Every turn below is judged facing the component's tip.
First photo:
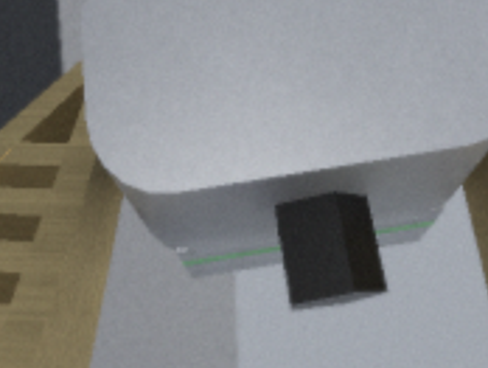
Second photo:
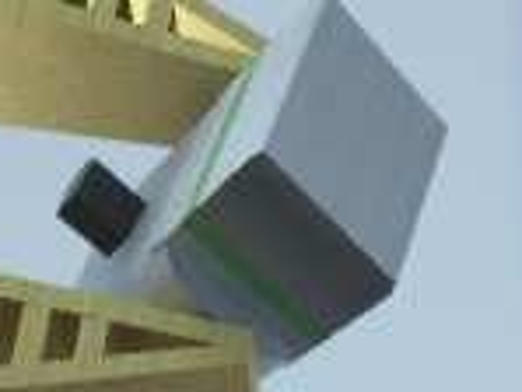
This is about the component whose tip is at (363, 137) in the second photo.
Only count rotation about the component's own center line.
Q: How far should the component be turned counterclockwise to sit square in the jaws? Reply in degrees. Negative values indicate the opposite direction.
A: 10
